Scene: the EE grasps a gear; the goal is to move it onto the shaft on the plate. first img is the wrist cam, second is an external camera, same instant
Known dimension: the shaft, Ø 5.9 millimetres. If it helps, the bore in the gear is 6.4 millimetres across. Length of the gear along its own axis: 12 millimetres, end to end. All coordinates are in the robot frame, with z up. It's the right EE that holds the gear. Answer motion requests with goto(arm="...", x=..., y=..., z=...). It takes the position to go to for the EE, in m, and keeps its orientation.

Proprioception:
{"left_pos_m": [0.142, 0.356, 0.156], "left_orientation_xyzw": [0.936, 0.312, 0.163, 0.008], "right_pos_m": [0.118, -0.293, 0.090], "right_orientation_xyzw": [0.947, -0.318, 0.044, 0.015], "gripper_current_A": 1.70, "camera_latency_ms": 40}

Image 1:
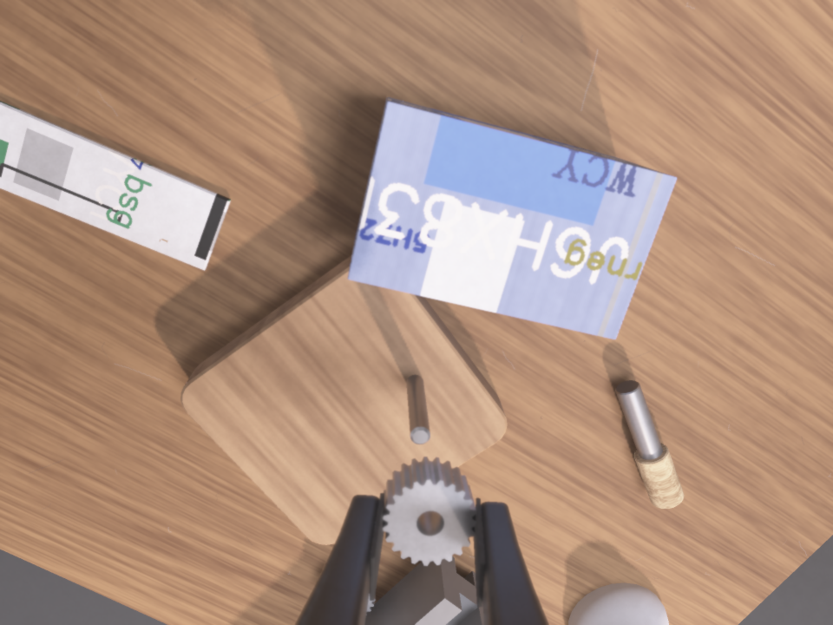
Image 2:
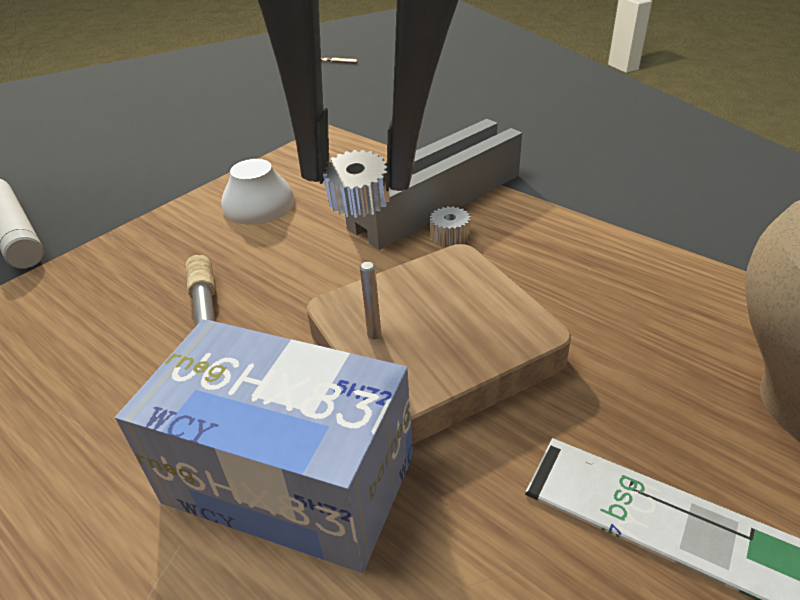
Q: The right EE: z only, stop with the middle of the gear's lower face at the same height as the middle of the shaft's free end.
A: goto(arm="right", x=0.118, y=-0.293, z=0.060)
